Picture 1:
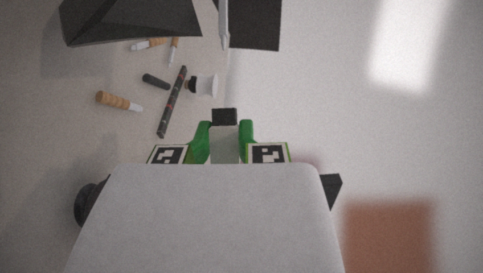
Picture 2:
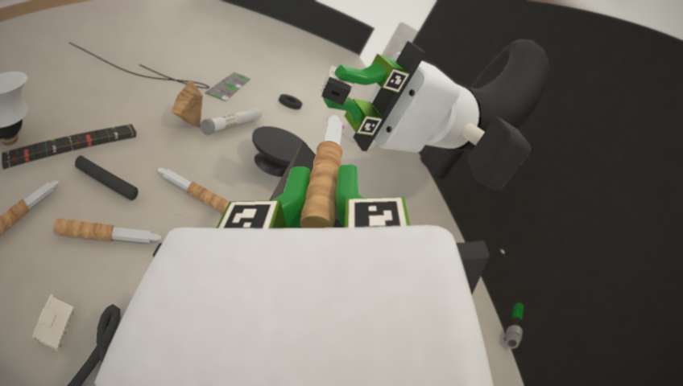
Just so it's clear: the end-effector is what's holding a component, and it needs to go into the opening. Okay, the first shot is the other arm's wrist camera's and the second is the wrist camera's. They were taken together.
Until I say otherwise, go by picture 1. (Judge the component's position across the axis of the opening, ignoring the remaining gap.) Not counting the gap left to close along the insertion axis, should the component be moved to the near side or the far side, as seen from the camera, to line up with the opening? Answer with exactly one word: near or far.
far
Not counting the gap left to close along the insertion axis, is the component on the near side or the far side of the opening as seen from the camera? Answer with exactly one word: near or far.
near
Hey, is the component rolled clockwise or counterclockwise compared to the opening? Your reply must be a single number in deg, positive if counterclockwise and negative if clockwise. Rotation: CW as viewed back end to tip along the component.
0.0
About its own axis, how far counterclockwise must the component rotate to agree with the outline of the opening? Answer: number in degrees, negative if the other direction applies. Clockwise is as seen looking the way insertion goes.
0.0
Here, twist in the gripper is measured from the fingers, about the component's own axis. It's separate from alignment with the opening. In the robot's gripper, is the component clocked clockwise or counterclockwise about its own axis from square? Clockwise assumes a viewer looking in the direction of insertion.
Clockwise
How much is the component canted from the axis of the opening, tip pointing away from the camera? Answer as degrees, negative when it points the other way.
0.3
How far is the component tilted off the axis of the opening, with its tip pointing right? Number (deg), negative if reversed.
-0.2
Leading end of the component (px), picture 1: (223, 50)
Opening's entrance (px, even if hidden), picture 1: (224, 108)
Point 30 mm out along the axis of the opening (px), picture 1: (223, 54)
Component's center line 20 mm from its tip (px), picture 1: (223, 17)
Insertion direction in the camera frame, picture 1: [0.03, 0.99, 0.12]
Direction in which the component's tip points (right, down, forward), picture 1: [0.03, 0.99, 0.12]
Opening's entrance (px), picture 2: (335, 93)
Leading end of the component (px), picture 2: (335, 116)
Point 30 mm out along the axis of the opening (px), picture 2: (331, 113)
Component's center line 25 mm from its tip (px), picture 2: (331, 139)
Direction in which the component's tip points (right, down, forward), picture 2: [0.06, -0.65, 0.76]
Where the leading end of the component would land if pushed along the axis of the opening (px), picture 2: (339, 94)
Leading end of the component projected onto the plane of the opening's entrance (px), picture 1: (225, 108)
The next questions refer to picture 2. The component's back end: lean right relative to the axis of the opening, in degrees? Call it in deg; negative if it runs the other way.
0.4
